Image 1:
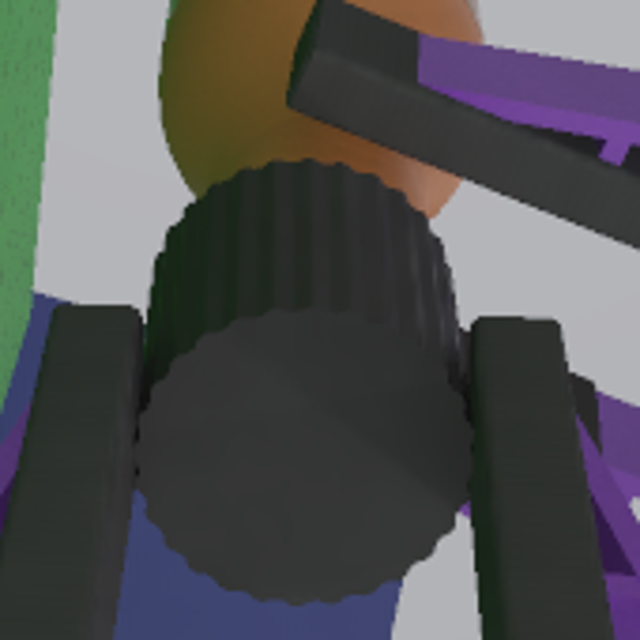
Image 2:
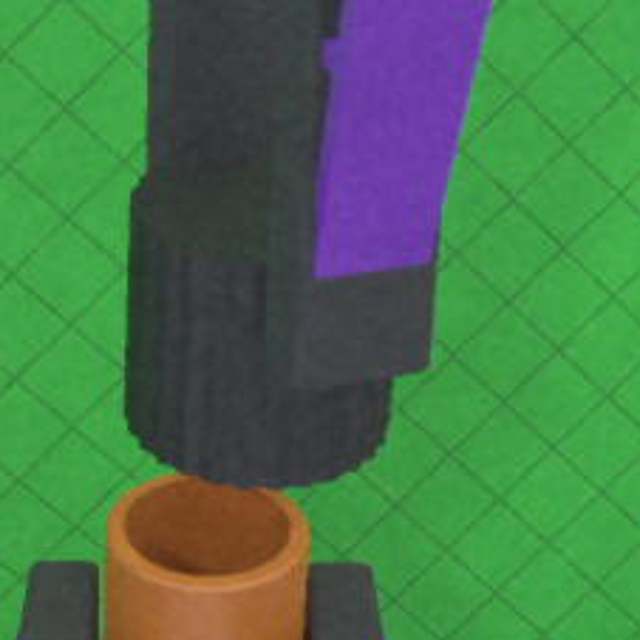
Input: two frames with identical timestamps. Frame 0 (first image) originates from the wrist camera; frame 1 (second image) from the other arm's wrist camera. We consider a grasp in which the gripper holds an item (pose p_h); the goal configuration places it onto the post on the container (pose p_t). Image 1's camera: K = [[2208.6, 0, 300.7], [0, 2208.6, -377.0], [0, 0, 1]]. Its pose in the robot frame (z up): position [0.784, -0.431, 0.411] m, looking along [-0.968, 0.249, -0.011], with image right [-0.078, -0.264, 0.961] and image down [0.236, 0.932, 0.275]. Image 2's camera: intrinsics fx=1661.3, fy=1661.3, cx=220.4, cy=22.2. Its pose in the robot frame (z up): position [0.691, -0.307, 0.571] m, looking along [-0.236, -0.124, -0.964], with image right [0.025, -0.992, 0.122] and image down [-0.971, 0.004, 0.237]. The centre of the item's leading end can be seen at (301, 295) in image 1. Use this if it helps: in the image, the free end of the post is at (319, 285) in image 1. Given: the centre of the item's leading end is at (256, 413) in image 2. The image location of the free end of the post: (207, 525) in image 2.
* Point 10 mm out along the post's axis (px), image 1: (318, 348)
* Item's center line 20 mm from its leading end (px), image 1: (304, 438)
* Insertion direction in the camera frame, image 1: [0.02, -0.25, 0.97]
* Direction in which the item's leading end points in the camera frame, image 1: [-0.01, -0.25, 0.97]
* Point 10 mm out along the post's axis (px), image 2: (210, 434)
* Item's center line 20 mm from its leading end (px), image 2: (267, 227)
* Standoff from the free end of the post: 10 mm
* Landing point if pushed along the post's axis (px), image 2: (252, 506)
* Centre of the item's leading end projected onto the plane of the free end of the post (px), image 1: (303, 231)

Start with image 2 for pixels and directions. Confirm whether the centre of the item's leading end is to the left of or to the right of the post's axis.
Right

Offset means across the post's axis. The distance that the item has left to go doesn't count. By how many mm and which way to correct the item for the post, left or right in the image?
4 mm left

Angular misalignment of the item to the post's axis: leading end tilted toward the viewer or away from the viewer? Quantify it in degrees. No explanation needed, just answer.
Away, 1°

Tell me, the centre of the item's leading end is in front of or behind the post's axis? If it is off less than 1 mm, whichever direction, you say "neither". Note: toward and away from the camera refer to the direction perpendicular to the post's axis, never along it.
Behind

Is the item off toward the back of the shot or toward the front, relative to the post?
Toward the back

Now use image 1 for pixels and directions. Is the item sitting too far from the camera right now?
No

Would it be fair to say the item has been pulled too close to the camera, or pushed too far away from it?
pulled

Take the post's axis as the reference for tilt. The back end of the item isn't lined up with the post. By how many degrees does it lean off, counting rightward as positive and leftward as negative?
+2°

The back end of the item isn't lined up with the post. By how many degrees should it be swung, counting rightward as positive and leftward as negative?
-2°
